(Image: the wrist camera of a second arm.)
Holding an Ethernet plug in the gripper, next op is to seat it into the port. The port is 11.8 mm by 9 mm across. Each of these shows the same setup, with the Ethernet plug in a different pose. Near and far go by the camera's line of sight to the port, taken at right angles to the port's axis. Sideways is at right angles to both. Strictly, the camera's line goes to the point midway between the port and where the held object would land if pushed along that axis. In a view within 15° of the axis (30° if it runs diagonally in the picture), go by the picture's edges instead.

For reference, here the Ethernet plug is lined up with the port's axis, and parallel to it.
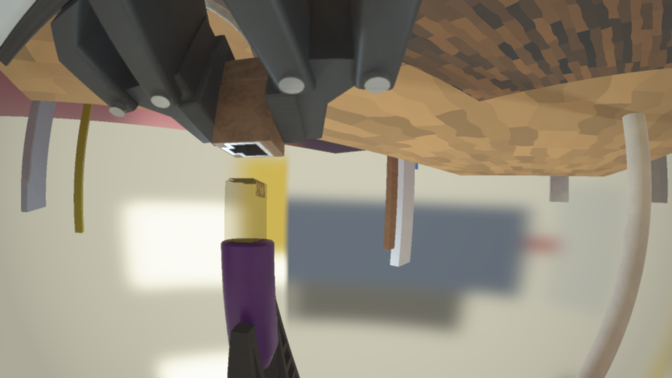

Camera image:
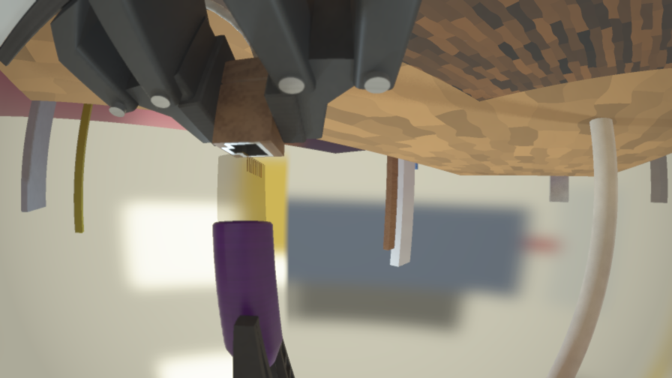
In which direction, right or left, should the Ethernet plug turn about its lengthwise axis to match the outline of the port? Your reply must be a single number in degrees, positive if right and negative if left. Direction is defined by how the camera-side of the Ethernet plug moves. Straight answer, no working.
9
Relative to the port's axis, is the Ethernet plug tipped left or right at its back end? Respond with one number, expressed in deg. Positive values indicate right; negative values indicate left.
2
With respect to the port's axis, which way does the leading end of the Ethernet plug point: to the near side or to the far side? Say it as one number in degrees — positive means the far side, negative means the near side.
5
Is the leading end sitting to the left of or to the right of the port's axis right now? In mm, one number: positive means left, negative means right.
1.8
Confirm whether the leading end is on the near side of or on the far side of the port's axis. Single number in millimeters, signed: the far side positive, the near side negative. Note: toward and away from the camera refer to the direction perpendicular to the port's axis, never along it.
-3.4
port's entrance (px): (250, 150)
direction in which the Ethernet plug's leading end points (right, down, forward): [-0.07, -0.98, 0.17]

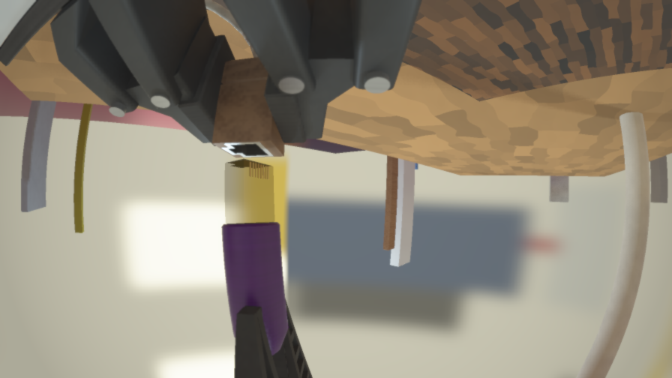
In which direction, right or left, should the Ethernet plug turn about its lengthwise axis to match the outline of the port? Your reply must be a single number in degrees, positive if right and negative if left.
23
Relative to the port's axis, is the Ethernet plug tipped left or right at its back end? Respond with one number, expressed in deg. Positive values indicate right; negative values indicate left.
3
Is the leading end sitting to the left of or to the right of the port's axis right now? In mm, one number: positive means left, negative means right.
-0.1
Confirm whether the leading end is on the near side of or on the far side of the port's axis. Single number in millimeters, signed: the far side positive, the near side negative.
0.0
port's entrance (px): (250, 150)
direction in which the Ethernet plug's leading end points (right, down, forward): [-0.05, -0.99, 0.10]

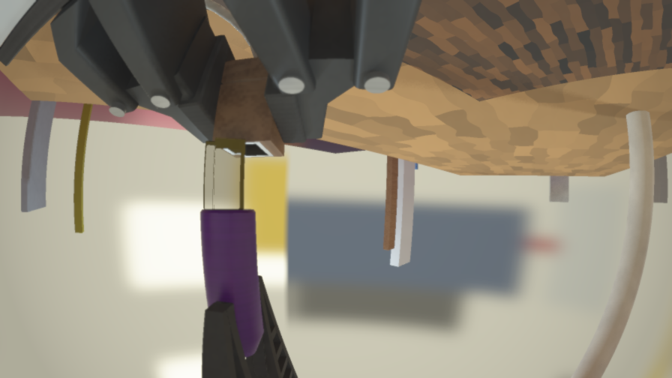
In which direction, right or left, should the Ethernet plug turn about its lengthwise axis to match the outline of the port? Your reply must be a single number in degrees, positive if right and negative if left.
-27
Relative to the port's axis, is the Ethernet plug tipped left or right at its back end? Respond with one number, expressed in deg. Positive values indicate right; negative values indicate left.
2
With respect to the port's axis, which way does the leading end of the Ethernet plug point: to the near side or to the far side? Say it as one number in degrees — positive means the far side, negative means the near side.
-2
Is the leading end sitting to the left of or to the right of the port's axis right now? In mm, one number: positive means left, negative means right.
5.5
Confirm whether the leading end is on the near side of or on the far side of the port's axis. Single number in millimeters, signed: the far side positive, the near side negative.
-6.5
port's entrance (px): (250, 150)
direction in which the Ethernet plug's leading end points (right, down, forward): [-0.01, -1.00, 0.06]

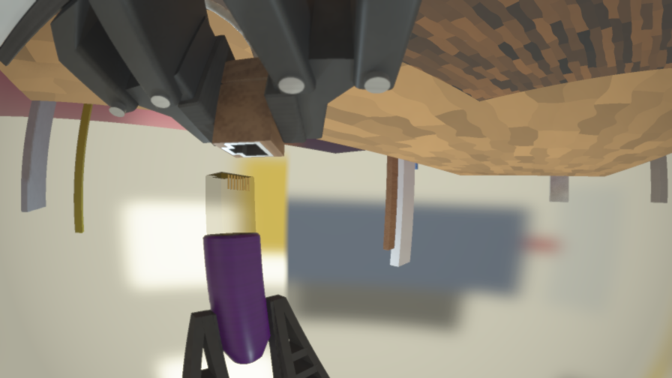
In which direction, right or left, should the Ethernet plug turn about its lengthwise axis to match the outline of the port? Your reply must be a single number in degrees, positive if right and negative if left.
25
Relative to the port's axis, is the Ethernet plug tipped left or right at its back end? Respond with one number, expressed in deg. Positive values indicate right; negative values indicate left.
3
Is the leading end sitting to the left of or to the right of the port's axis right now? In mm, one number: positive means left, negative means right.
4.9
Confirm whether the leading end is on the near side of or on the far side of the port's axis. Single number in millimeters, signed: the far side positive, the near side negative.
2.0
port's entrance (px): (250, 150)
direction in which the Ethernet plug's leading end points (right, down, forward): [-0.05, -0.99, 0.10]

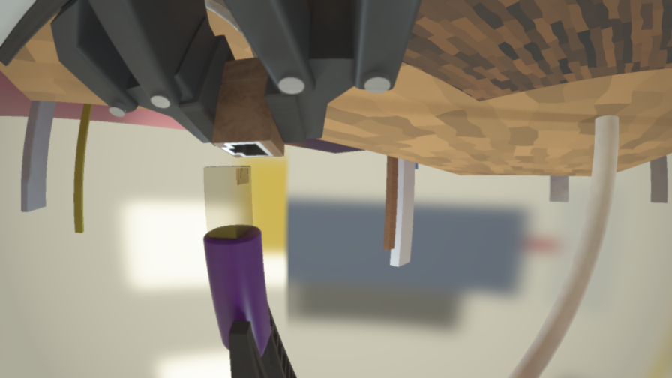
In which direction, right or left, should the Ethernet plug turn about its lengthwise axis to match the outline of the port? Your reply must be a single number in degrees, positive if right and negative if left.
-1
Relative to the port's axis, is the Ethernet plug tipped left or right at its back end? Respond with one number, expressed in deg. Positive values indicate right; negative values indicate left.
4
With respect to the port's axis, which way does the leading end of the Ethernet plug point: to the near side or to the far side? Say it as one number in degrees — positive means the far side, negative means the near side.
-10
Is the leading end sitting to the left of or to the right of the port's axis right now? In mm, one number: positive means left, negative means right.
4.9
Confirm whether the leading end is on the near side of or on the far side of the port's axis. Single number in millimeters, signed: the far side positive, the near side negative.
-7.4
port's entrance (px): (250, 150)
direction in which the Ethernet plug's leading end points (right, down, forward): [0.00, -1.00, -0.09]

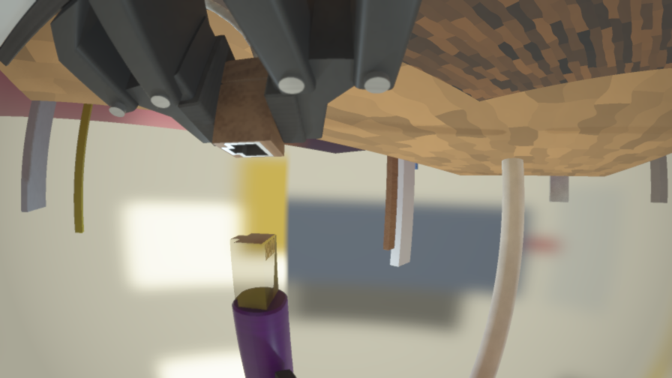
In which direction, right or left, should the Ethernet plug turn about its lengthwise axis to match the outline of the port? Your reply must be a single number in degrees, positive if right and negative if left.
1
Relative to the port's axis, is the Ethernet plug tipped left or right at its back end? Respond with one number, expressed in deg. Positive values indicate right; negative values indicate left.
2
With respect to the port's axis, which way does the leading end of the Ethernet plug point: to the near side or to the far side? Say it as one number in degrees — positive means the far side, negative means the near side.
-6
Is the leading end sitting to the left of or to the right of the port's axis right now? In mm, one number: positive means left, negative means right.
-2.0
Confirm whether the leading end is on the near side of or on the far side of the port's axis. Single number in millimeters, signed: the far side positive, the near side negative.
-6.8
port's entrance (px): (250, 150)
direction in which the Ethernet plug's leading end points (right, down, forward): [0.01, -1.00, -0.01]

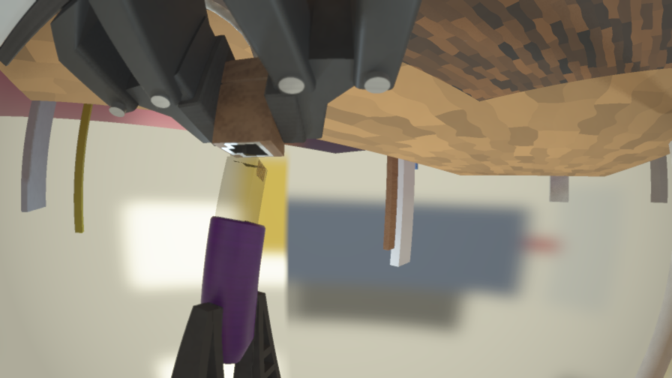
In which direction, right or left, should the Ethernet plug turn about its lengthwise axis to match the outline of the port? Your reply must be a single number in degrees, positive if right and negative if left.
-3
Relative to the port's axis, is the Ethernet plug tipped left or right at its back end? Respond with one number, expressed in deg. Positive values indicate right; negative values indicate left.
-9
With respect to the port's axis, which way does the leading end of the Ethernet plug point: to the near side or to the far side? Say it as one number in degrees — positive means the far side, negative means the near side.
3
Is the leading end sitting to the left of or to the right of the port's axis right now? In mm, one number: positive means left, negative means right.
-0.2
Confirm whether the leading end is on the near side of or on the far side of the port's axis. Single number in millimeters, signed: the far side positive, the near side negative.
-1.9
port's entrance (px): (250, 150)
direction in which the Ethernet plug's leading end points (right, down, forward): [0.12, -0.97, 0.21]
